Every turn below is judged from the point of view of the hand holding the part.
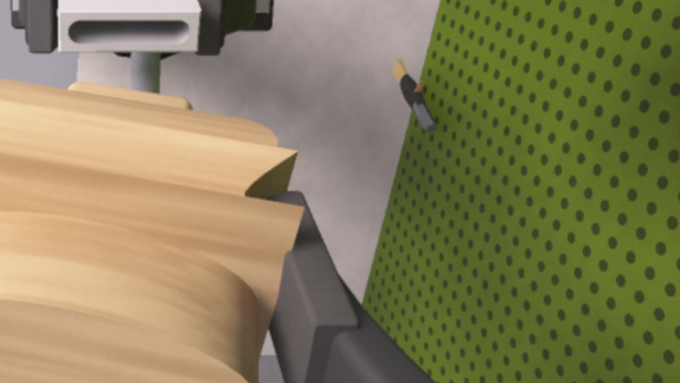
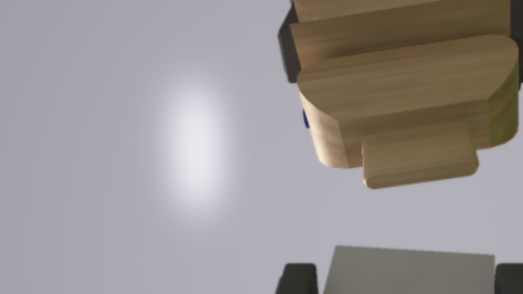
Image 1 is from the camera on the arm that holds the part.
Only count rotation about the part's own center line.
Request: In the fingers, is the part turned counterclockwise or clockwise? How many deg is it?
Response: Clockwise, 6°
